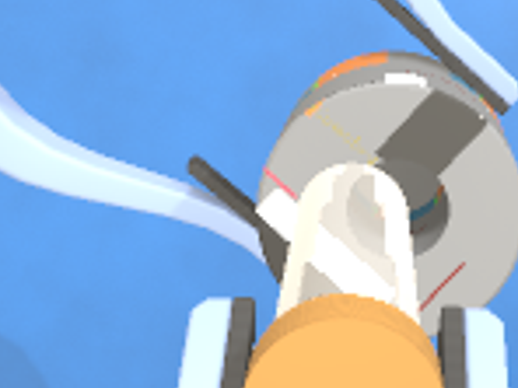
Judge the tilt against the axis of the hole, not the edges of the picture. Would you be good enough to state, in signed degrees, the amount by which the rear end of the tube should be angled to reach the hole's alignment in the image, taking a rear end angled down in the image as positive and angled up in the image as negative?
-2°

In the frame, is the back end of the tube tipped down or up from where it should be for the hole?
down

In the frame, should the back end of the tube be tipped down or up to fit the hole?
up

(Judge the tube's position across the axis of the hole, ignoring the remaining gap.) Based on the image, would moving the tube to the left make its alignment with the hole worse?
Yes

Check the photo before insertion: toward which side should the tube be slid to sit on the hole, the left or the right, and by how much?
The right, 6.6 mm

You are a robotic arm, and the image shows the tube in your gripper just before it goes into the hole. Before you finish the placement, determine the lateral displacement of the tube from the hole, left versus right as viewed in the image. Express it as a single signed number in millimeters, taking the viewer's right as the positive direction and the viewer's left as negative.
-6.6 mm

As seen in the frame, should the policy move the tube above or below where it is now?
Below

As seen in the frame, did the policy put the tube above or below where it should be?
Above
